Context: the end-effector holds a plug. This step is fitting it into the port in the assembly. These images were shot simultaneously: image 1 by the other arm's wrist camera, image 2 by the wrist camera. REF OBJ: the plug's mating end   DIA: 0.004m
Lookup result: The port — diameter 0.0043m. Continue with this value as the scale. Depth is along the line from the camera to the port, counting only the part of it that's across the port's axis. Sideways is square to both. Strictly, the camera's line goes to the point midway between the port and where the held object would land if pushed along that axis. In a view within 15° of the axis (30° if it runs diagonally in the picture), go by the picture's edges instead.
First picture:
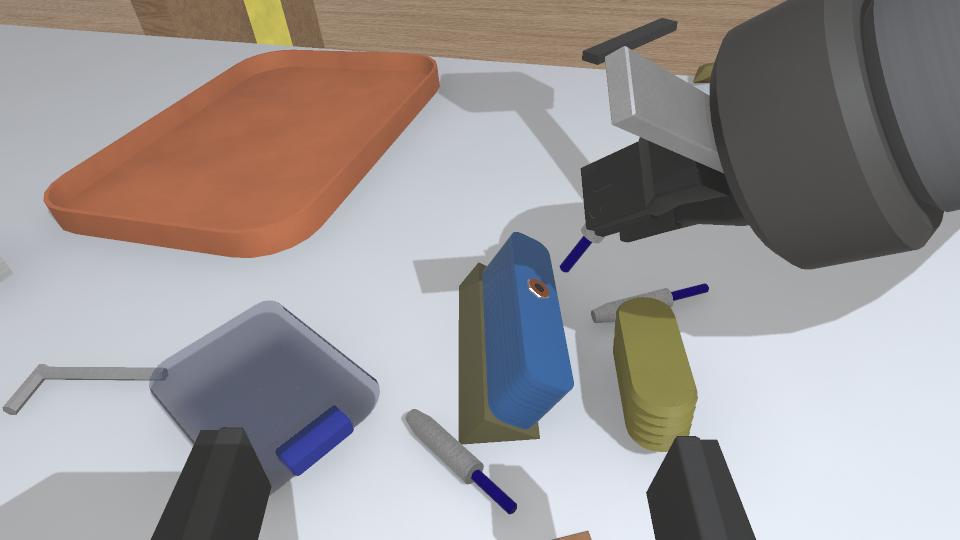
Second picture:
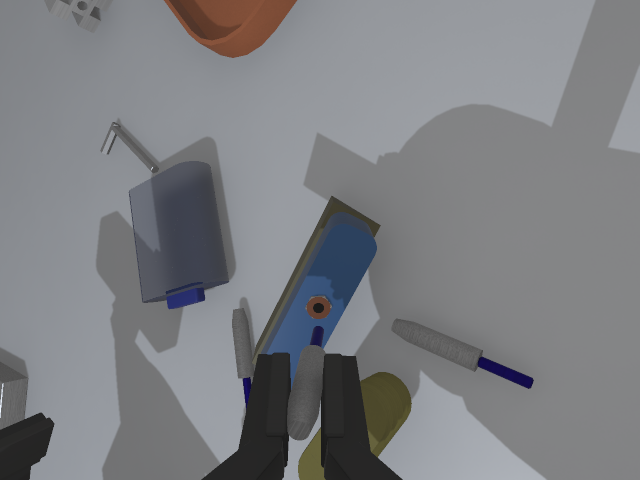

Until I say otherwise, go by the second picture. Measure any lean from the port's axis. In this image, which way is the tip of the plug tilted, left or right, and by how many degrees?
Right, 4.0 degrees
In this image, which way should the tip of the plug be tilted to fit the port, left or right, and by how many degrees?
Left, 4.0 degrees
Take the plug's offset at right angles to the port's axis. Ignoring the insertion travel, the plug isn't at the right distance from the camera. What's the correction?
Bring it closer to the camera.
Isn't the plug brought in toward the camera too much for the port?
No
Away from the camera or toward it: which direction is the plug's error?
Away from the camera.
